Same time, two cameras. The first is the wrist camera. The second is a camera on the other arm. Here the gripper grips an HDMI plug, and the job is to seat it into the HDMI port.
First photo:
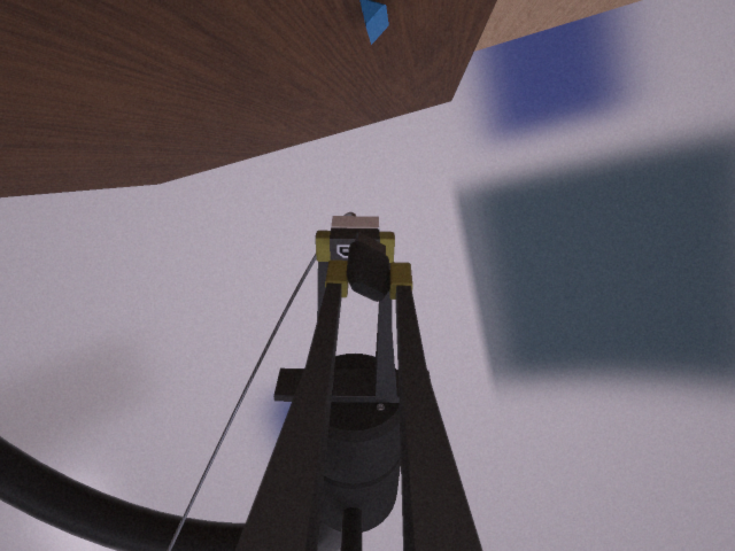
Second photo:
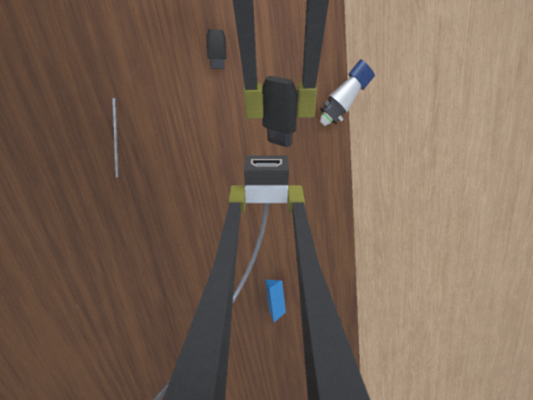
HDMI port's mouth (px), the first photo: [354, 251]
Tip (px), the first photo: [369, 241]
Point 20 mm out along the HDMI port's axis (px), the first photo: [353, 276]
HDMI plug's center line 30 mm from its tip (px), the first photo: [368, 285]
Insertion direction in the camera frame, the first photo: [0.00, -0.59, 0.81]
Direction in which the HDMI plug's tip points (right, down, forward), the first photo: [0.02, -0.62, 0.78]
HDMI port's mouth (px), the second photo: [266, 162]
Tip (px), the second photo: [278, 142]
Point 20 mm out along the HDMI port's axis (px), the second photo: [266, 128]
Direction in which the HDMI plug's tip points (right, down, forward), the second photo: [0.03, 0.72, 0.70]
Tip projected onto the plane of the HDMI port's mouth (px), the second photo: [278, 153]
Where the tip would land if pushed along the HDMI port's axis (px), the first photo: [369, 234]

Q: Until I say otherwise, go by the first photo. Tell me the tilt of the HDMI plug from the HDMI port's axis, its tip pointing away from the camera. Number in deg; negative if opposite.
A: -3

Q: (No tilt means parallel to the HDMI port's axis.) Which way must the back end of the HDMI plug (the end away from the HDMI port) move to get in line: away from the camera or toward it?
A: Toward it

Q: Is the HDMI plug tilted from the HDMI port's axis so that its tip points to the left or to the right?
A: Right

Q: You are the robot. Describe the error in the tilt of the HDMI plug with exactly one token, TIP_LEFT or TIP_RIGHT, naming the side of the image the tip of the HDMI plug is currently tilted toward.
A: TIP_RIGHT

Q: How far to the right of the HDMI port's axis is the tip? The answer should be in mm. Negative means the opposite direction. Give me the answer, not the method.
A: 6.8

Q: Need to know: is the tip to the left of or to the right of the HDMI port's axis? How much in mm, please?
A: Right, 6.8 mm

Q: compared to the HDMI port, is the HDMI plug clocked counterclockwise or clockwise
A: clockwise

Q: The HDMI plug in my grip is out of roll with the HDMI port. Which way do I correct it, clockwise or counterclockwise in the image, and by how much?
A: Counterclockwise, by 30°.

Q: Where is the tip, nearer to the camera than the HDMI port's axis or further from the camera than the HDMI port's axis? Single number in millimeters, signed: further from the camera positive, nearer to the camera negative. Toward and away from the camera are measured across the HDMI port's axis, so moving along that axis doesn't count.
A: -9.4

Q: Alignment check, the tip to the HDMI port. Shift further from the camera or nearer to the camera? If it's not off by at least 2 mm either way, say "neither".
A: Further
